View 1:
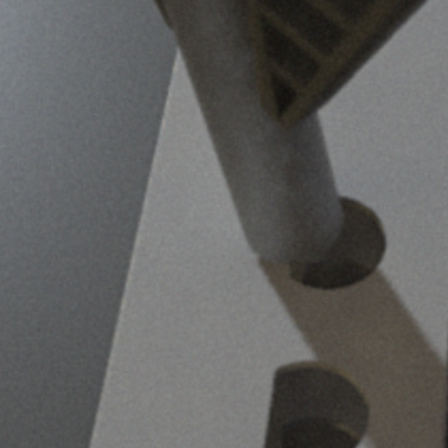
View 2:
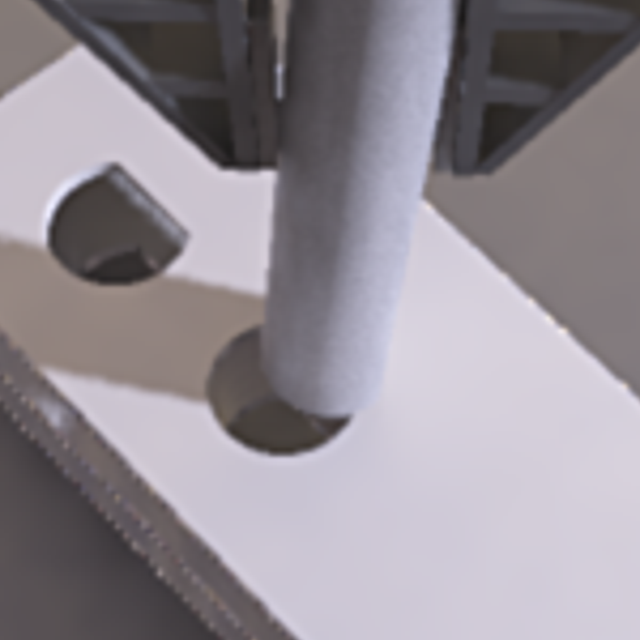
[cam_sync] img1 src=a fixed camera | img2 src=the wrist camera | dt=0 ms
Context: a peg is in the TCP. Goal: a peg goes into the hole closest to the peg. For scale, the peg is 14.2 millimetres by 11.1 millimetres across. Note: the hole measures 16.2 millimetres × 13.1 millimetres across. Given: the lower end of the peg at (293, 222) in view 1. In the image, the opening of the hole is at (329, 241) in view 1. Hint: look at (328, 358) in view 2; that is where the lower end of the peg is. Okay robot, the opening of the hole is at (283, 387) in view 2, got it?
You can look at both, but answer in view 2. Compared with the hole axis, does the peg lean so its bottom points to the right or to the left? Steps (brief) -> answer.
Bottom at (328, 358)
50 mm back along its center line: (379, 3)
If it were straight, that would be at (320, 38)
The difference has a component of 61.8 px to the right
At about 13.01 px/mm, that's 61.8 / 13.01 = 4.8 mm
Its top leans asin(4.8 / 50) = 6° that way, so its bottom points to the left
Answer: Left
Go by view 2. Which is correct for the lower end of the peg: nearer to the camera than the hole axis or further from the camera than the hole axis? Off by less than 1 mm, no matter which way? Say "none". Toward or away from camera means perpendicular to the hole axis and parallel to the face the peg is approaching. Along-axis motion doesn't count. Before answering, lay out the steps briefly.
View 2: bottom at (328, 358), hole at (283, 387)
View 1: bottom at (293, 222), hole at (329, 241)
Let g be the gap along the axis, d the offset away from view 2's camera, and s the offset to the right in view 2
s ≈ 4.9 mm
In view 2 it looks 2.7 mm out along the axis: 0.47 g + 0.88 d - 0.03 s = 2.7
In view 1 it looks 3.0 mm out along the axis: 0.57 g - 0.55 d + 0.62 s = 3.0
Solving: g = 2.0 mm, d = 2.2 mm
Answer: Further
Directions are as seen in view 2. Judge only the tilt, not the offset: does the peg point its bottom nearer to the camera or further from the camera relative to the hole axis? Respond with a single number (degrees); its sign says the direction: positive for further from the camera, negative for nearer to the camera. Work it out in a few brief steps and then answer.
Bottom at (328, 358)
50 mm back along its center line: (379, 3)
If it were straight, that would be at (320, 38)
The difference has a component of 35.9 px further from the camera
At about 10.52 px/mm, that's 35.9 / 10.52 = 3.4 mm
Its top leans asin(3.4 / 50) = 4° that way, so its bottom points nearer to the camera
Answer: -4
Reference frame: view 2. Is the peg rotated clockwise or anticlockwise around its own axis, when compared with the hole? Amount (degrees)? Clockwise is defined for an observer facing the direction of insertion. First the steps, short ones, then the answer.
Across its bottom, its midline runs from (277, 366) to (379, 350)
Matched to the hole, that would run from (289, 386) to (367, 331)
So it's rolled about 29° clockwise
Answer: 29 degrees clockwise
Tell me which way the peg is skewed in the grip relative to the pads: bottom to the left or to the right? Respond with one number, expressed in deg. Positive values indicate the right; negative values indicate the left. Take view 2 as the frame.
-5
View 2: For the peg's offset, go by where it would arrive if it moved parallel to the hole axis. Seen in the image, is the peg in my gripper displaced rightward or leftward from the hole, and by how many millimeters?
Rightward, 4.9 mm
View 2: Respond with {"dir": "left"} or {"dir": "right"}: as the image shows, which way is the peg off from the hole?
{"dir": "right"}
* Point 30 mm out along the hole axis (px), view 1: (319, 104)
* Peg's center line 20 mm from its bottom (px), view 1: (266, 131)
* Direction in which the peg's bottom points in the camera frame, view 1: [0.13, 0.57, 0.81]
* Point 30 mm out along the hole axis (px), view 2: (270, 227)
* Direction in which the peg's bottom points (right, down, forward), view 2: [-0.14, 0.43, 0.89]
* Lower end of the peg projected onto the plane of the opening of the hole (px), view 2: (329, 367)
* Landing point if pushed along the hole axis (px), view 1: (294, 230)
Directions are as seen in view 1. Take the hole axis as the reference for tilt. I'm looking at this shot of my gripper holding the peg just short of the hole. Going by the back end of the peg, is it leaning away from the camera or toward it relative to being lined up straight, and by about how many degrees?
Away from the camera, 2°
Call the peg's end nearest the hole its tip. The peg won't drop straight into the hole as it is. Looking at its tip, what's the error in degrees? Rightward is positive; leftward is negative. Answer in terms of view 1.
+7°
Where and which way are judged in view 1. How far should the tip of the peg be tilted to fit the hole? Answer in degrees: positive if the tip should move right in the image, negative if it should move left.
-7°
